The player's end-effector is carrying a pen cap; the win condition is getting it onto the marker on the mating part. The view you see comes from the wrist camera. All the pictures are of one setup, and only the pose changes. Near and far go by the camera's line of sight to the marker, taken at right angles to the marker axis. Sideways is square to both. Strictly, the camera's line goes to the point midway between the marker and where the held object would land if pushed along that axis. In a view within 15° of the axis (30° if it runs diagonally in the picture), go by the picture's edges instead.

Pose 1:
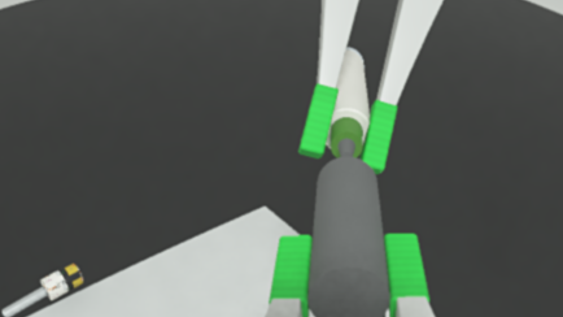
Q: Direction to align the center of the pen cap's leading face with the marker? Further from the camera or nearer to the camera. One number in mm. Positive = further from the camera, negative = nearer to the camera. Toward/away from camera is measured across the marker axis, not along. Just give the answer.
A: 0.0

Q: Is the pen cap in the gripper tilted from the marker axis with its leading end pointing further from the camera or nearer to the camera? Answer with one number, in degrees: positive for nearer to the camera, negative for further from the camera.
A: 0

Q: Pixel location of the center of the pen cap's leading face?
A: [347, 183]

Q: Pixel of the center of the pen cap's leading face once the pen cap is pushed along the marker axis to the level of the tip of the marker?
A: [346, 157]

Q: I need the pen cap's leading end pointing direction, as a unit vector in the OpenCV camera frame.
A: [-0.01, -0.60, 0.80]

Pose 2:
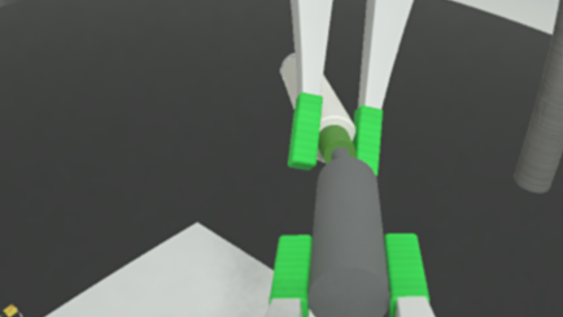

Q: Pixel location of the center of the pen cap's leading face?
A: [347, 183]

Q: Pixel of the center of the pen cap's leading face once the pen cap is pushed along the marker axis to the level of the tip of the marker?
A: [339, 167]

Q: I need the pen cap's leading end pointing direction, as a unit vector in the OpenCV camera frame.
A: [-0.01, -0.60, 0.80]

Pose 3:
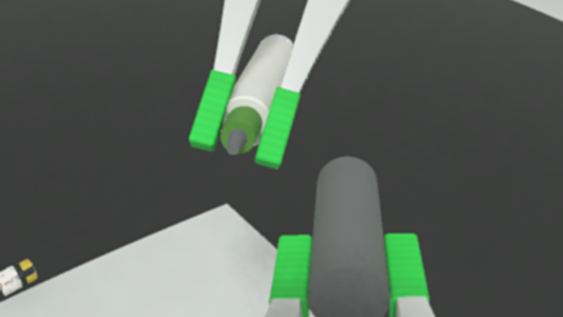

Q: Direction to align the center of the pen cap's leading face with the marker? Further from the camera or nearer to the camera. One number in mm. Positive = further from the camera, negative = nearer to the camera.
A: -3.0

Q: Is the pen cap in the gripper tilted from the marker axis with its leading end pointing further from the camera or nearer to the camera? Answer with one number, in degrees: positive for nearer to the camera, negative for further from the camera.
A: 0

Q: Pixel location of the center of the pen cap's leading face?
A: [347, 183]

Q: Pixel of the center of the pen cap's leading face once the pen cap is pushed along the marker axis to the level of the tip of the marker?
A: [347, 180]

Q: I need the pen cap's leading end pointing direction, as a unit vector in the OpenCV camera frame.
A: [-0.01, -0.60, 0.80]

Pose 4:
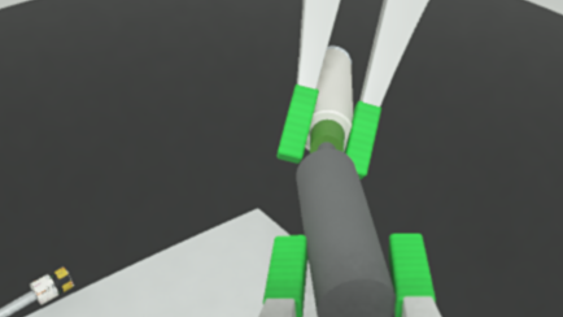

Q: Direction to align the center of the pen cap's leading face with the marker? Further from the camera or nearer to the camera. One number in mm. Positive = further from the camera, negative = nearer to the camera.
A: 0.5

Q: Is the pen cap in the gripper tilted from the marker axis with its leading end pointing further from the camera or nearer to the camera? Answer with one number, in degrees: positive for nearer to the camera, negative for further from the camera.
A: 6

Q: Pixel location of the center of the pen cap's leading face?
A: [326, 174]

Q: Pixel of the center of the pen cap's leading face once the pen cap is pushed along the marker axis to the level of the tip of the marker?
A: [327, 160]

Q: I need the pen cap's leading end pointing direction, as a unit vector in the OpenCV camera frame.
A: [-0.15, -0.67, 0.73]

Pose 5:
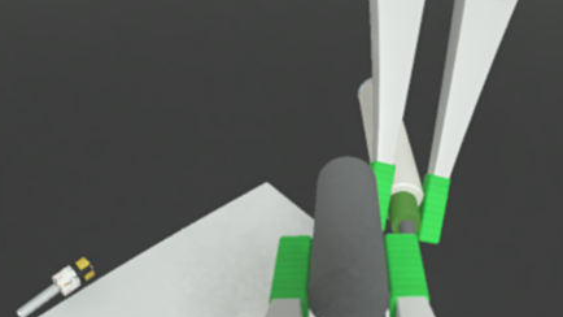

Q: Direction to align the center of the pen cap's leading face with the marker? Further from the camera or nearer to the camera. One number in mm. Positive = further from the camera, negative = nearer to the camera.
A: 31.4

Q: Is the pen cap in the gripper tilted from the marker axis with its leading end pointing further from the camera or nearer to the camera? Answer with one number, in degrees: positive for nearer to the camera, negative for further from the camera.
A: -8

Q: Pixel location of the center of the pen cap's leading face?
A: [347, 183]

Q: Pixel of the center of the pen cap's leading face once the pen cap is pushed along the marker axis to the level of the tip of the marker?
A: [345, 167]

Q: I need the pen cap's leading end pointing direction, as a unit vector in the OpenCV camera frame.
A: [-0.01, -0.60, 0.80]
